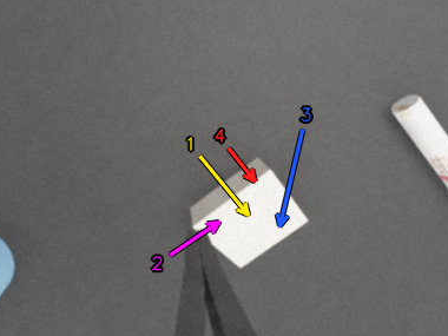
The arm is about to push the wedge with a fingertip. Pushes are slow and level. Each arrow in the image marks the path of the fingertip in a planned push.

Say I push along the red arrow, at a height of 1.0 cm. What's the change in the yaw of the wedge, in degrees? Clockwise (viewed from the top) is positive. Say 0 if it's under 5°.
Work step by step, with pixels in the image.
The push goes from (229, 149) to (254, 180).
In the image, it goes mostly down.
The center of mass is at (244, 211).
The push's line passes right of the center of mass.
Pushing down, right of the center of mass, turns it clockwise.
Answer: 18
